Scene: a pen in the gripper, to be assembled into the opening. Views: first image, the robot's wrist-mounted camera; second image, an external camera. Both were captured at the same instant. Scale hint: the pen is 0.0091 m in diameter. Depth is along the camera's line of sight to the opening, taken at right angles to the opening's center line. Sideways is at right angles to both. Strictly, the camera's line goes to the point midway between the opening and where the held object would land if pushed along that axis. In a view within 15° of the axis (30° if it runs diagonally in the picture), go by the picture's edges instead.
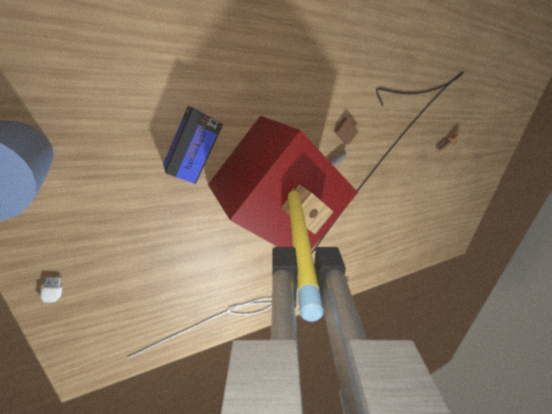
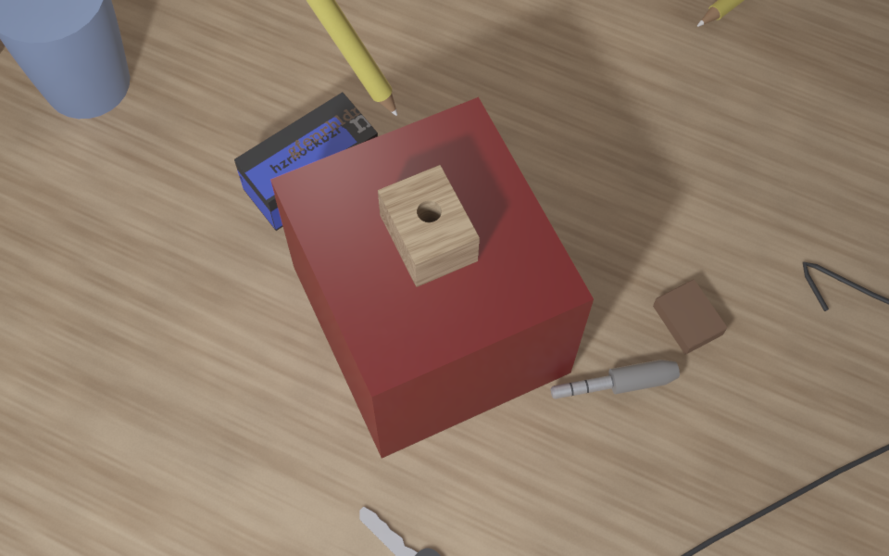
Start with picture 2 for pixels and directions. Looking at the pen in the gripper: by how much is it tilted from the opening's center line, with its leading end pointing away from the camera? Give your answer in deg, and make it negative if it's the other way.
-12
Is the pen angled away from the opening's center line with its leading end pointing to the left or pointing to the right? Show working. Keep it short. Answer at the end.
Leading end at [396, 114]
50 mm back along its center line: [341, 31]
If it were straight, that would be at [392, 42]
The difference has a component of 51.2 px to the left
At about 2.62 px/mm, that's 51.2 / 2.62 = 19.5 mm
Its back end leans asin(19.5 / 50) = 23° that way, so its leading end points to the right
So: right
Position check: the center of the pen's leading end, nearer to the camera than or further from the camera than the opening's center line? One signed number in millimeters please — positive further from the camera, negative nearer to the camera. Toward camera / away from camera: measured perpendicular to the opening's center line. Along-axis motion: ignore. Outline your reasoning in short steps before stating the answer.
Picture 2: leading end at [396, 114], opening at [429, 211]
Picture 1: leading end at [293, 189], opening at [313, 213]
Let g be the gap along the axis, d the offset away from picture 2's camera, and s the offset to the right in picture 2
s ≈ -12.0 mm
In picture 2 it looks 40.6 mm out along the axis: 0.47 g + 0.88 d + 0.02 s = 40.6
In picture 1 it looks -25.2 mm out along the axis: 0.7 g - 0.66 d + 0.27 s = -25.2
Solving: g = 8.2 mm, d = 42.0 mm
So: 42.0
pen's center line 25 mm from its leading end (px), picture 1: [295, 202]
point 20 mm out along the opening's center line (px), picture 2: [428, 187]
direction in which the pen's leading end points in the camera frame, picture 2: [0.39, 0.54, 0.75]
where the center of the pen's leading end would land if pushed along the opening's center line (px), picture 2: [397, 124]
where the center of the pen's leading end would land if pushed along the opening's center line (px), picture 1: [288, 185]
